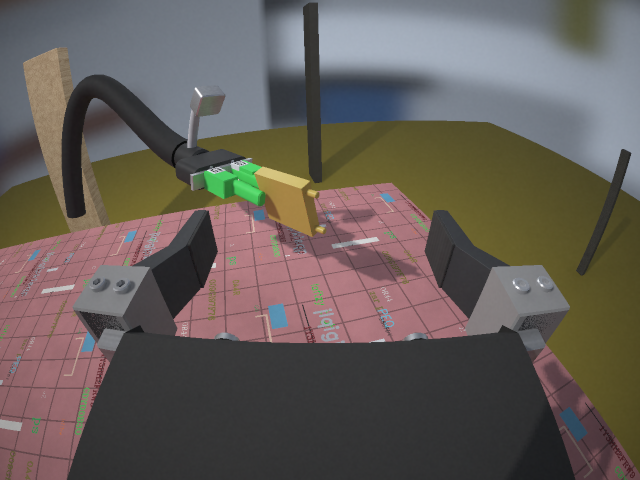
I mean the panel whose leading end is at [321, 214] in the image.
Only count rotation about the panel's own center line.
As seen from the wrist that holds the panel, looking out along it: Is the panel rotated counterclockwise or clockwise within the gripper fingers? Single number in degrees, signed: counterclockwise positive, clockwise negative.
-20
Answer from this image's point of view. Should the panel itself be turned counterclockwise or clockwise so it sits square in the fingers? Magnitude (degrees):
Clockwise, 20°
